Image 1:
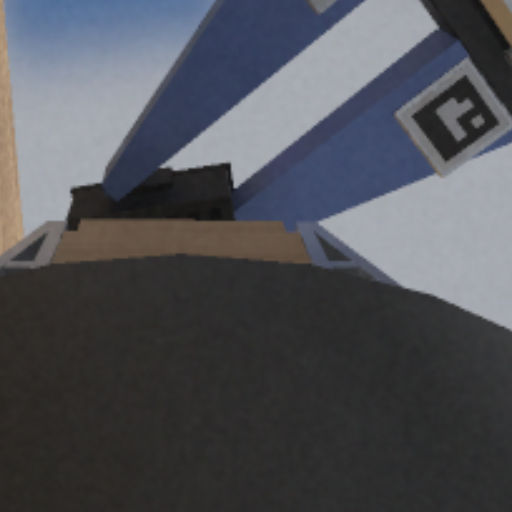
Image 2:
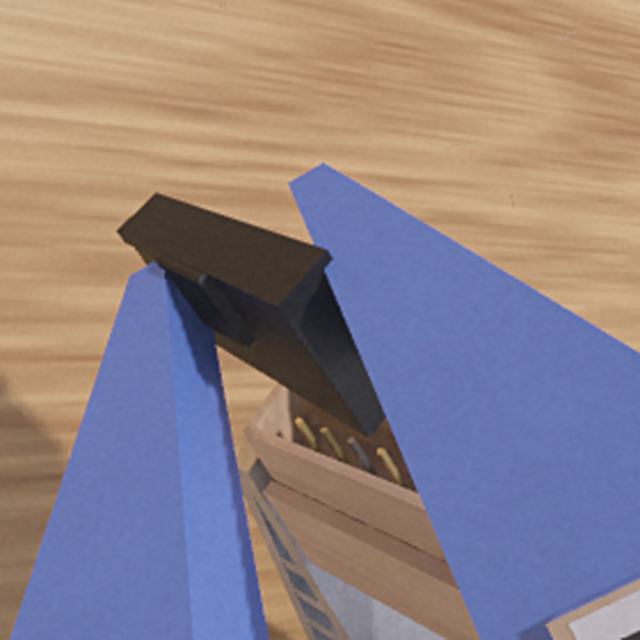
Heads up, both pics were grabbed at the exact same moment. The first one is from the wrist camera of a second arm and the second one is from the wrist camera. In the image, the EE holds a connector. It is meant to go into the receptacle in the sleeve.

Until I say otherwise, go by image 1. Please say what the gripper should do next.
Tilt the connector's back end 3° away from the camera, pivoting on its leading end. Roll it 10° counterclockwise, as seen from its back end. Move the connector 6.0 mm right. Then push it straight in.

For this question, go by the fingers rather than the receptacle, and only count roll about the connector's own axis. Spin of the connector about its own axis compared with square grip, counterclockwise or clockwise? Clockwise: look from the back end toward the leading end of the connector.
counterclockwise
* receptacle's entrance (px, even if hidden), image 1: [181, 246]
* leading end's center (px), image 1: [150, 224]
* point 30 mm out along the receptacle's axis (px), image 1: [181, 193]
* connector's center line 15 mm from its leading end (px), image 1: [152, 196]
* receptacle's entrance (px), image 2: [374, 441]
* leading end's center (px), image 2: [288, 356]
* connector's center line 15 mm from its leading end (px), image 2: [220, 260]
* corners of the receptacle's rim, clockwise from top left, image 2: [286, 381], [529, 459], [499, 526], [254, 426]
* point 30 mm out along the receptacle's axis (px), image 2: [243, 231]
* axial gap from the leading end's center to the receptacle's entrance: 11.0 mm
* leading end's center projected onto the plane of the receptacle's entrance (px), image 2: [333, 426]
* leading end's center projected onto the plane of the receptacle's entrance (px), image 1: [148, 245]
